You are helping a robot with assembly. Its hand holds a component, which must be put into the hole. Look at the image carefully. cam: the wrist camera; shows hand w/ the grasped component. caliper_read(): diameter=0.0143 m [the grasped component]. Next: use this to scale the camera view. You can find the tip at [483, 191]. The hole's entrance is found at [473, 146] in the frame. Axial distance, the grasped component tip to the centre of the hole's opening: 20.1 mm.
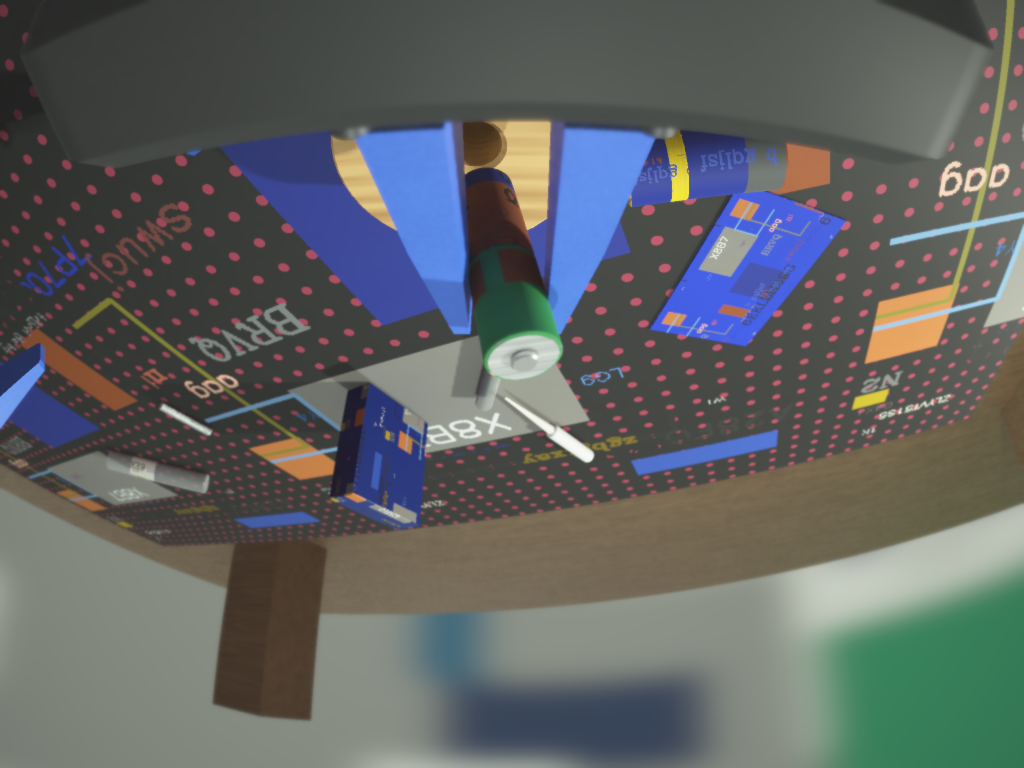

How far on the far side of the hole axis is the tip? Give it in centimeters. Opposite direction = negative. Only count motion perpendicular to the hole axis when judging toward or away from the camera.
0.0

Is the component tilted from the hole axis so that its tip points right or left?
left

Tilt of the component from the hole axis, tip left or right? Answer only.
left

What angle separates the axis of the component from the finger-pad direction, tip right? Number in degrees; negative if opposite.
-10
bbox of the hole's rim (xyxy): [446, 122, 501, 168]
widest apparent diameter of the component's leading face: 60 px
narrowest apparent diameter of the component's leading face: 47 px
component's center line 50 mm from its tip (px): [523, 358]
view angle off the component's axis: 37°
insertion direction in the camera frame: [0.00, -0.83, 0.55]
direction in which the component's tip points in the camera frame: [-0.18, -0.82, 0.54]
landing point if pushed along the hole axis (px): [486, 148]
